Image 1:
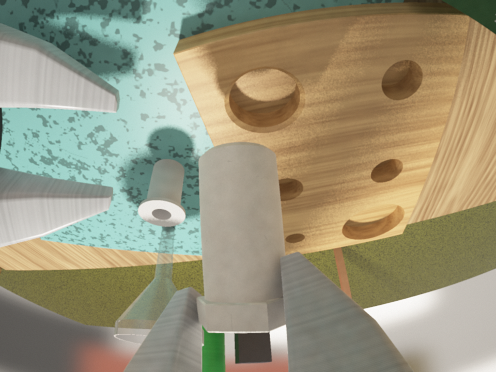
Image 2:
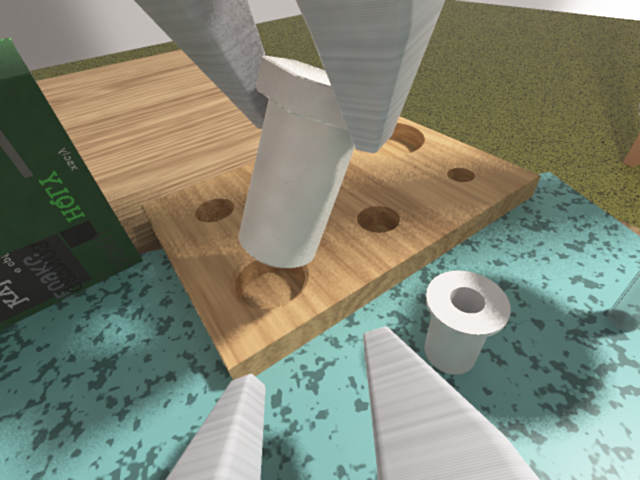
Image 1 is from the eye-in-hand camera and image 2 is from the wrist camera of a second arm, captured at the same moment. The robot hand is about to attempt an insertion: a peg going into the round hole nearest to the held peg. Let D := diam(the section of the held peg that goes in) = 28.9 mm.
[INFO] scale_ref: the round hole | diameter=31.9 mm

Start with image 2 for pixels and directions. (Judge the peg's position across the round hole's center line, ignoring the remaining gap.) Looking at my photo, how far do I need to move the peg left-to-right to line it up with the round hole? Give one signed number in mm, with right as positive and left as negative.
-5.8 mm
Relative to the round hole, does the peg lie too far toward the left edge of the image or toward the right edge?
It lies too far toward the right edge.
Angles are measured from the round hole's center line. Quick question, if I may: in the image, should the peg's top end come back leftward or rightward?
It should come back 23.7° leftward.
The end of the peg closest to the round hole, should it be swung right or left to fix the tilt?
It should be swung right.
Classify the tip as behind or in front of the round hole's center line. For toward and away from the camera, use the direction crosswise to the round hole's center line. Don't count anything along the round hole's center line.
in front
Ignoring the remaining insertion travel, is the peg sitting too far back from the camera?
No.
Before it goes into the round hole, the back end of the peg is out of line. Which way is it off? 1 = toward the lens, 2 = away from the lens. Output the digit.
2
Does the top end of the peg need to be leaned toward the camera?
Yes
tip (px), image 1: (237, 155)
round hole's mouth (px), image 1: (265, 102)
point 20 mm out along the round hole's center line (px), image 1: (270, 131)
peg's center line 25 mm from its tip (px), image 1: (241, 221)
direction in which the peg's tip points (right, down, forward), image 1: [-0.07, -0.97, 0.25]
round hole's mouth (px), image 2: (269, 277)
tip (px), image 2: (276, 246)
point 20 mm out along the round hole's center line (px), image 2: (260, 244)
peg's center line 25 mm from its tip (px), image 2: (294, 187)
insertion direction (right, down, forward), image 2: [0.07, 0.73, 0.68]
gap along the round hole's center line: 27.9 mm
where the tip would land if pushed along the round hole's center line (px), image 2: (287, 294)
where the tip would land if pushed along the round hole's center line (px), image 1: (236, 111)
